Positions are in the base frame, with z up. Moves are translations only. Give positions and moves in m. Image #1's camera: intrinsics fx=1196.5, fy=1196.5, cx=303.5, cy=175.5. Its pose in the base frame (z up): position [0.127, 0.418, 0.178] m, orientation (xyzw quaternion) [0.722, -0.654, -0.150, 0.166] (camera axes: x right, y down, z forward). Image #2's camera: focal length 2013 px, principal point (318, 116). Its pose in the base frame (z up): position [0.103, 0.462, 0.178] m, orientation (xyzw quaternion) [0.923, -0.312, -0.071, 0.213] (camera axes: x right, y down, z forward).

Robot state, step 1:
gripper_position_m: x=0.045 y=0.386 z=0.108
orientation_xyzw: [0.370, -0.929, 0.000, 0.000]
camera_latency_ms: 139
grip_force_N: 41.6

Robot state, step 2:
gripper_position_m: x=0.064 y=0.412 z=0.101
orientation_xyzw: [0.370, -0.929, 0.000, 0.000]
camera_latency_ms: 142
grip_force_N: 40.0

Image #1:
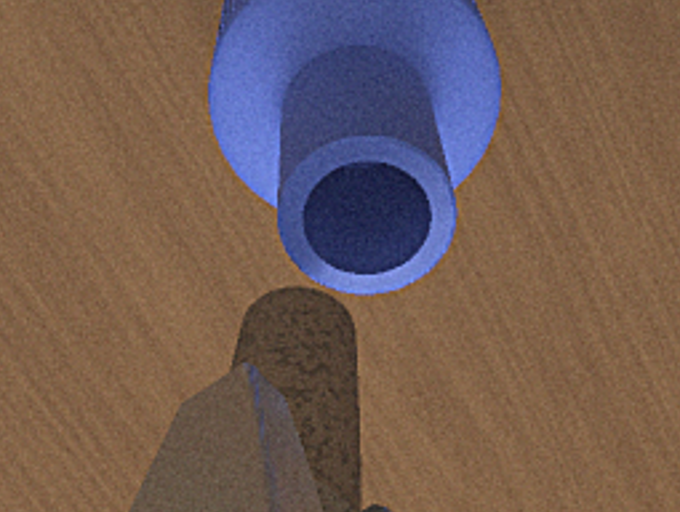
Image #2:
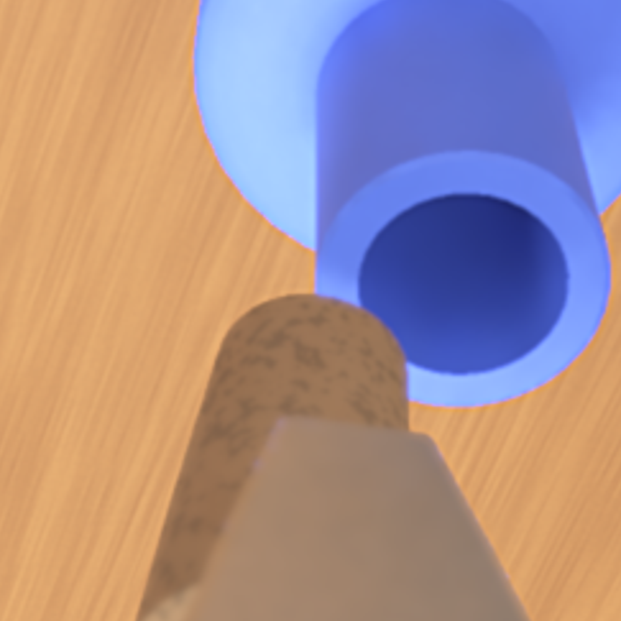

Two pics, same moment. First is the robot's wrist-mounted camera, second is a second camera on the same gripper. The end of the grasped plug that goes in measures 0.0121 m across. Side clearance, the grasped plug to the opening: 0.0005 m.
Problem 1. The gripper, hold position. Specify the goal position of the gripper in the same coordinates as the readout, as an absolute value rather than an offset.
x=0.064 y=0.412 z=0.101
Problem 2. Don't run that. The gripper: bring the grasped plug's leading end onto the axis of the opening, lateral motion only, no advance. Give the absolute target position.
x=0.071 y=0.406 z=0.101
